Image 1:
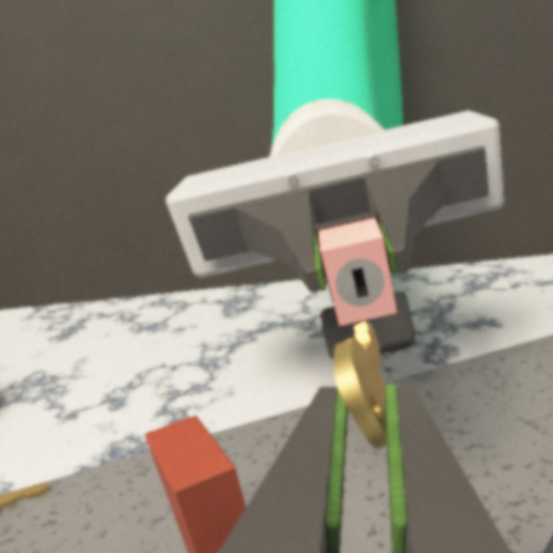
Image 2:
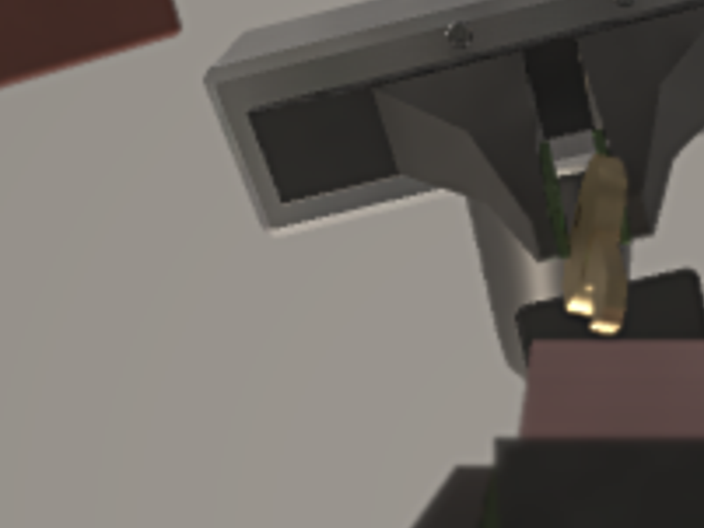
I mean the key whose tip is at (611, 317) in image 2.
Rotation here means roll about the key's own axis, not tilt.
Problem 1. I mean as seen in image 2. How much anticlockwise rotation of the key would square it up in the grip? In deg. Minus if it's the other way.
+27

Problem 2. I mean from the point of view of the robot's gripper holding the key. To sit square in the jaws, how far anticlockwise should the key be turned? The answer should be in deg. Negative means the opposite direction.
-27

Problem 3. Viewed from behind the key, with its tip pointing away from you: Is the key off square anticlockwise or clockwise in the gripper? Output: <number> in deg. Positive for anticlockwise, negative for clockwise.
+27

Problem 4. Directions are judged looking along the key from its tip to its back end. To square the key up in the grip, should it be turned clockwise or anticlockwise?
anticlockwise

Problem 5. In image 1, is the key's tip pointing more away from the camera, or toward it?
away

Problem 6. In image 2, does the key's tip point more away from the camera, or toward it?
toward
